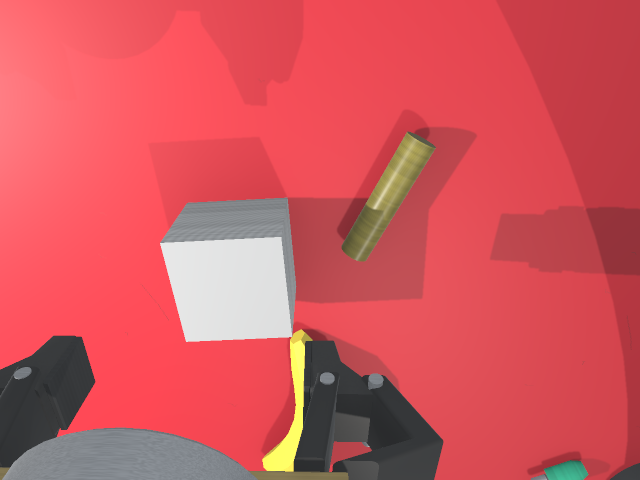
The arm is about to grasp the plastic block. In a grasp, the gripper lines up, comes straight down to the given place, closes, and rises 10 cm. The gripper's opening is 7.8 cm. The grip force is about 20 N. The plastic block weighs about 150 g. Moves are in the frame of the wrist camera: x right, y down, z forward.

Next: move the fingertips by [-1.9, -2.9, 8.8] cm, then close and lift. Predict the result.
A finger hits the plastic block on the way in.
